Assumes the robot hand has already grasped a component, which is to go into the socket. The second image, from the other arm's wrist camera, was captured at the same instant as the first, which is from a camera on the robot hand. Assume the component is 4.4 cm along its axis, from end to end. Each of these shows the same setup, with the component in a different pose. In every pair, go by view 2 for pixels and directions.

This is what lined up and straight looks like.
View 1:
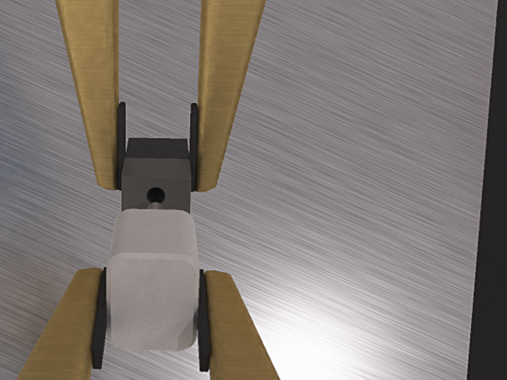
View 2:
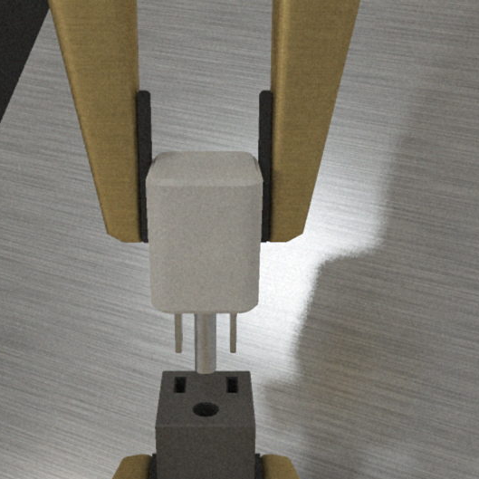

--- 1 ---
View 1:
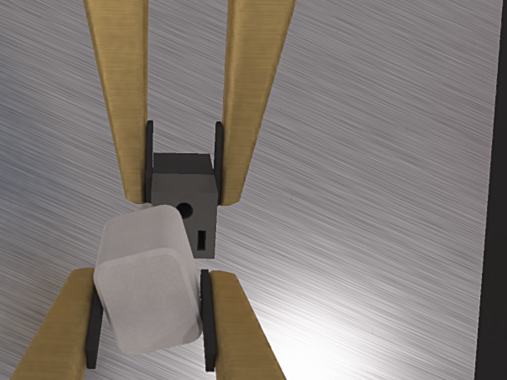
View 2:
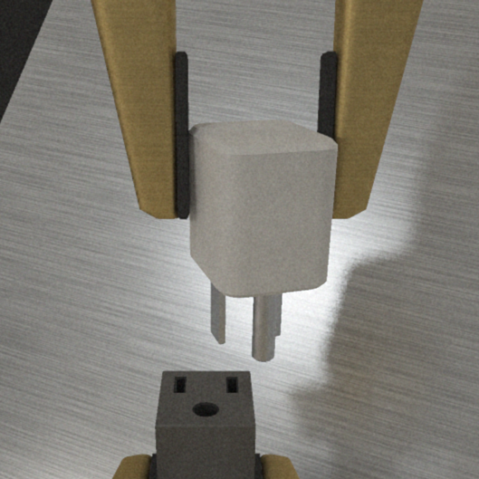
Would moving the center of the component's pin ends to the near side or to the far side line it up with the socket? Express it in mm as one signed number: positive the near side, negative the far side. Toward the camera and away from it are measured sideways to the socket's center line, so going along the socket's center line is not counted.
-8.2
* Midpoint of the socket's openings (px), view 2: (205, 395)
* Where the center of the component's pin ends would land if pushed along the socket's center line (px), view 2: (251, 415)
